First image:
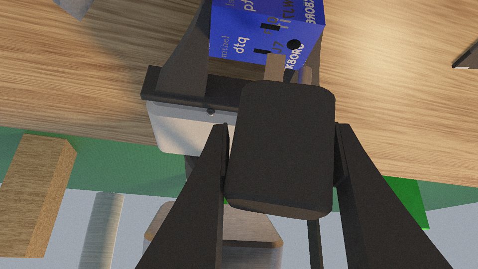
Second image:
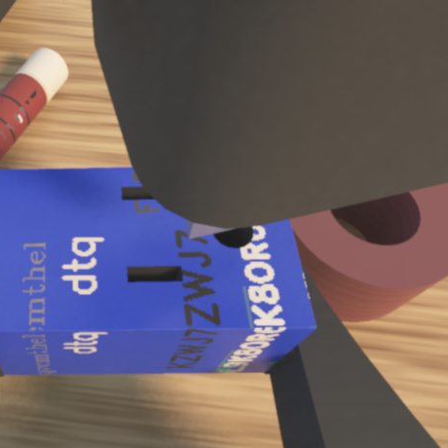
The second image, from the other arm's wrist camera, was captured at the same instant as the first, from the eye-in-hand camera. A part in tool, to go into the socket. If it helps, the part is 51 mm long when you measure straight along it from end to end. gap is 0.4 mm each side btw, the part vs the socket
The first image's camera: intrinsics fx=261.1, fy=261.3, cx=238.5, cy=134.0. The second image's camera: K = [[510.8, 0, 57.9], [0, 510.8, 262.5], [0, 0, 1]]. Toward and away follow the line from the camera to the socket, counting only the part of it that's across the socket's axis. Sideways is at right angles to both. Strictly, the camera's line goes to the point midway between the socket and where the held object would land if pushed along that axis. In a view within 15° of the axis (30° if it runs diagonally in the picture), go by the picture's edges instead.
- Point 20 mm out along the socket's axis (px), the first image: (278, 84)
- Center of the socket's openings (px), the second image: (188, 231)
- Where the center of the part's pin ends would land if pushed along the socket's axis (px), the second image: (215, 226)
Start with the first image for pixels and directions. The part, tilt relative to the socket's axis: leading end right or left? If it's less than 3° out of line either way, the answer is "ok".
Right
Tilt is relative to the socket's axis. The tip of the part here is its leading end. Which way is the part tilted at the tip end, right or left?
Right
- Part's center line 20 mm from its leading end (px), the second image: (296, 27)
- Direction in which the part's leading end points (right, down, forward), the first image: [0.16, -0.92, 0.37]
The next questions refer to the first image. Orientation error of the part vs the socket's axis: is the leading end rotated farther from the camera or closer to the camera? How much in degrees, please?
Closer, 3°
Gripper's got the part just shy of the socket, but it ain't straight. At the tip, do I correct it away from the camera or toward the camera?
Away
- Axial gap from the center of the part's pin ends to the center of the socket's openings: 12.3 mm
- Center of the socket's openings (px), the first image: (279, 42)
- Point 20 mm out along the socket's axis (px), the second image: (227, 127)
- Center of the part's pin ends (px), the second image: (241, 169)
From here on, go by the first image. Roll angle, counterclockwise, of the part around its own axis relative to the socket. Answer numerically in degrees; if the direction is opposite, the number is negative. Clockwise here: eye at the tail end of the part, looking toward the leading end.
11
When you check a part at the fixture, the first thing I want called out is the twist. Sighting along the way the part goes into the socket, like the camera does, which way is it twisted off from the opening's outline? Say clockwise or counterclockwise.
counterclockwise
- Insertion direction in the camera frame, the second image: [0.03, 0.46, 0.89]
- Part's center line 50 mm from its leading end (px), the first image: (273, 206)
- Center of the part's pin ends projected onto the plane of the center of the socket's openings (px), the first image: (288, 42)
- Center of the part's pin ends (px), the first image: (289, 67)
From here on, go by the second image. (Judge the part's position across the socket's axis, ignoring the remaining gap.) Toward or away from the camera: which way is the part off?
Away from the camera
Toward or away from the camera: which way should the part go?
Toward the camera
